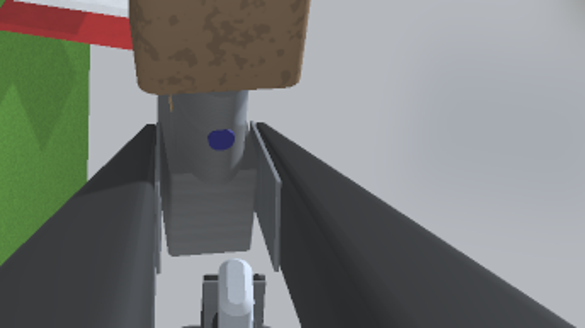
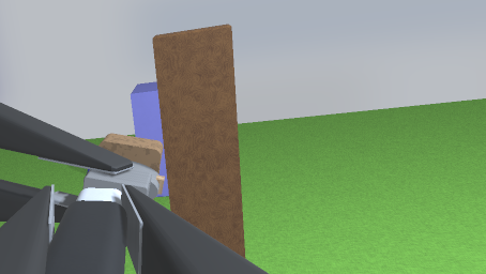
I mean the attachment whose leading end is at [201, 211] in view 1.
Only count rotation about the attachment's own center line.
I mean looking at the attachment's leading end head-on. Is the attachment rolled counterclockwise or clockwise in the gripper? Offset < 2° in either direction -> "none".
clockwise
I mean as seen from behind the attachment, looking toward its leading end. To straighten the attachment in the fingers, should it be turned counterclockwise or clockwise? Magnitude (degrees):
clockwise, 5.5°
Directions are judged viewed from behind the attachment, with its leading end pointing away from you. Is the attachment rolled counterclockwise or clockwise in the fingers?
counterclockwise
